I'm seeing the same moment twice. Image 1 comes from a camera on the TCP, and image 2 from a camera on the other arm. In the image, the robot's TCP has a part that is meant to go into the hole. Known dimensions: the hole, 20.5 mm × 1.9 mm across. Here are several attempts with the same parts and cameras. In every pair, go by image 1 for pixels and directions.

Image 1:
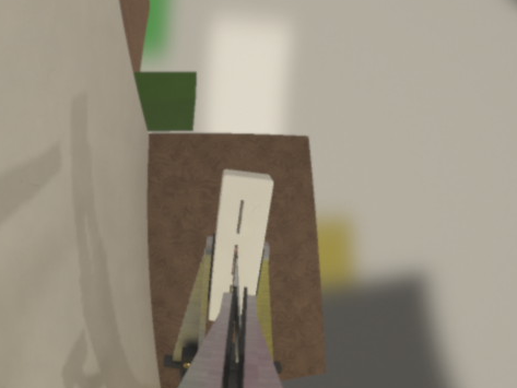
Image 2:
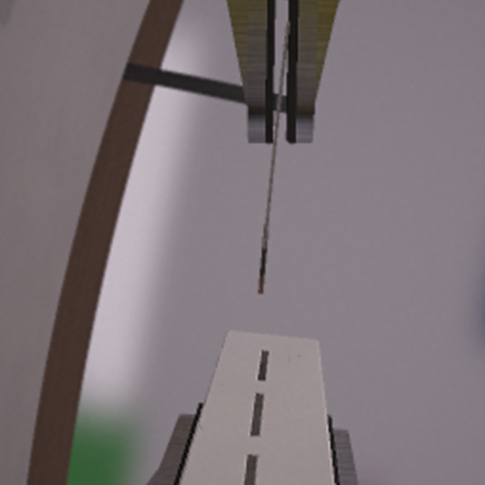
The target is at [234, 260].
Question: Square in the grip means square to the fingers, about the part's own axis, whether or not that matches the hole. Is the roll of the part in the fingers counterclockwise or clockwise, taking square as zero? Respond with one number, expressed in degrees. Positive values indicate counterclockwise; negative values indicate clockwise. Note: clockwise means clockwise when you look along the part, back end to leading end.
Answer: -1
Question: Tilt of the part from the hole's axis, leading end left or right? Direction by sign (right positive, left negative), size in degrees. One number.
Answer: 1
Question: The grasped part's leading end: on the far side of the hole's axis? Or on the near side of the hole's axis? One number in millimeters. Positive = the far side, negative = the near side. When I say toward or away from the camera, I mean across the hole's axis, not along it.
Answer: -12.2
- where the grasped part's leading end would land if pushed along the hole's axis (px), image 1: [233, 241]

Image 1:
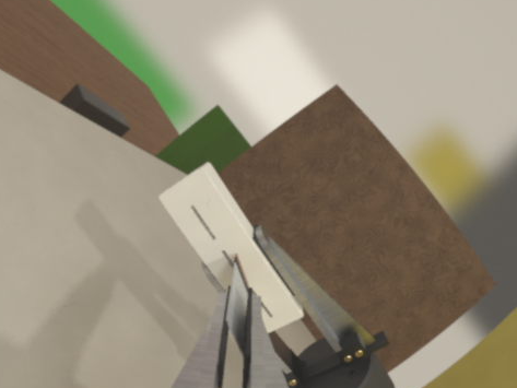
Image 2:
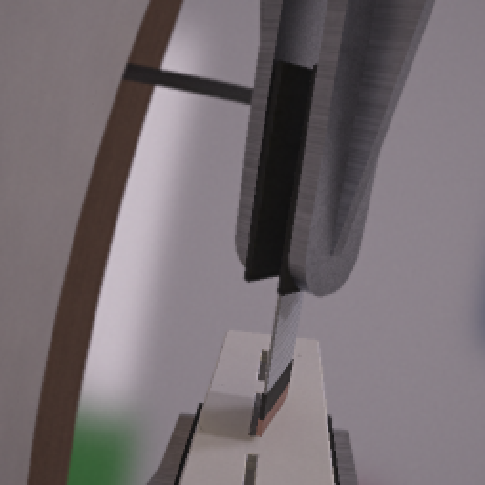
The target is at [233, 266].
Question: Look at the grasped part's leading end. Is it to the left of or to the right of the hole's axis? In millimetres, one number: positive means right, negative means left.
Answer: 4.9
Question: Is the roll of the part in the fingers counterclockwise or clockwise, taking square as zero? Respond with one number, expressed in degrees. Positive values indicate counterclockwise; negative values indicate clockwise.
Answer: 23
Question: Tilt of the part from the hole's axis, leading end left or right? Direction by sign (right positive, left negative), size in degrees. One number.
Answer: -3
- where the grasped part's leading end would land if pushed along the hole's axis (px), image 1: [242, 268]

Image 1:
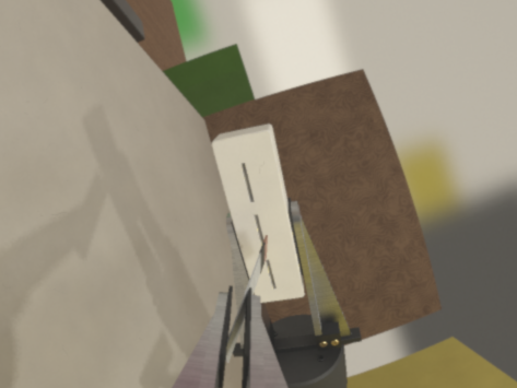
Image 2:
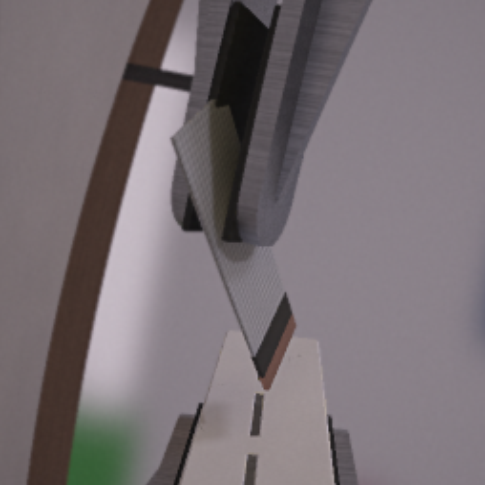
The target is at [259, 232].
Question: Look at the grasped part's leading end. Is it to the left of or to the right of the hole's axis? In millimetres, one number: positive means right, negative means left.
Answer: 4.0
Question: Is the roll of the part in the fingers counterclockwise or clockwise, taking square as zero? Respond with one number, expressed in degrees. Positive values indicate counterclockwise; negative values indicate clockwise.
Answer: 5
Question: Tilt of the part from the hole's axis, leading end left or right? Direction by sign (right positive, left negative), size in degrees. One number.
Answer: 11
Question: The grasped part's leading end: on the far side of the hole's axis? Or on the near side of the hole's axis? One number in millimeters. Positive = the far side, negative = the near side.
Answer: -1.0
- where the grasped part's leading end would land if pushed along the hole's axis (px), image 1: [267, 231]

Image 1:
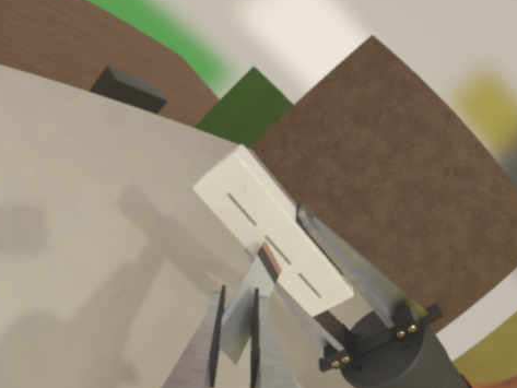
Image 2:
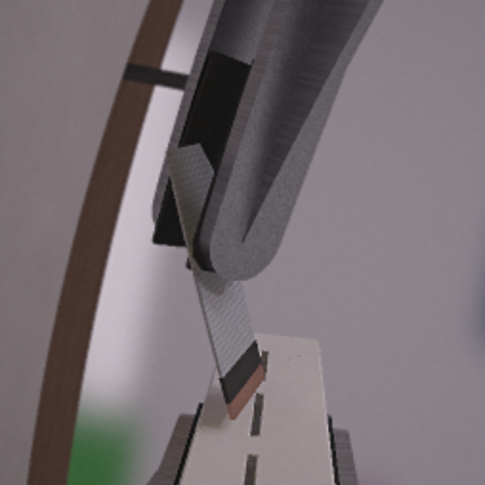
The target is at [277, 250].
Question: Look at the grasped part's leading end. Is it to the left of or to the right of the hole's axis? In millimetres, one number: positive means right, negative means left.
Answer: -1.6
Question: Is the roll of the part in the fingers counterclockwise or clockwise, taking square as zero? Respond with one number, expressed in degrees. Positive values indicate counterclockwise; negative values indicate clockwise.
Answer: 33
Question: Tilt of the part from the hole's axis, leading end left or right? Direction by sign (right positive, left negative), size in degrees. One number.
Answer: 11
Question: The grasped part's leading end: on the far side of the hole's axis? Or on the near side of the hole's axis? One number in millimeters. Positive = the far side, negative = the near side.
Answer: 1.5
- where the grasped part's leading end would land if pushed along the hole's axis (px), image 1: [274, 252]
